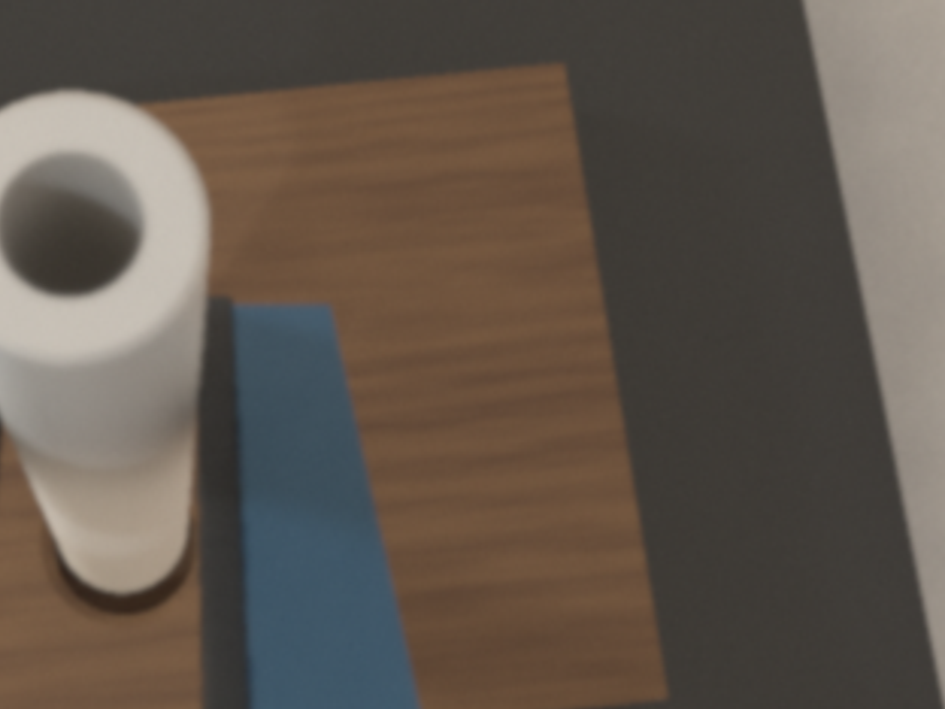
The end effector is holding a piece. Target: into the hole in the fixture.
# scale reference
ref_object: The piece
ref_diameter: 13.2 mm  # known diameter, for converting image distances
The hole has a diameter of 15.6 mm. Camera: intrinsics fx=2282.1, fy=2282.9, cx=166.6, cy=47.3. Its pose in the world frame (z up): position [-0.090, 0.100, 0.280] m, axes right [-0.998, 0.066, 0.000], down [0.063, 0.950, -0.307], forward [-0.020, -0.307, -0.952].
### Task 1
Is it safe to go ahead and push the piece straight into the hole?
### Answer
Yes. It's lined up and straight, so guide it straight in.

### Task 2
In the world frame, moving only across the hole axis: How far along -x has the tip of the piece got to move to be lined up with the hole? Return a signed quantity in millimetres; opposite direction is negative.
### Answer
0.0

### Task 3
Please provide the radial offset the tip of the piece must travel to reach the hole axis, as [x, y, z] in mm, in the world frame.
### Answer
[0.0, 0.0, 0.0]

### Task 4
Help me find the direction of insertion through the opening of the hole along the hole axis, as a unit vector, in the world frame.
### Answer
[0.00, 0.00, -1.00]
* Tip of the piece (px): (122, 525)
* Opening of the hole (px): (124, 540)
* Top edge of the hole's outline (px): (125, 467)
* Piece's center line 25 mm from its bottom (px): (116, 495)
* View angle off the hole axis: 6 degrees
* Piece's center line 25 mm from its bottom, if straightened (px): (116, 495)
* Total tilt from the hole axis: 0 degrees
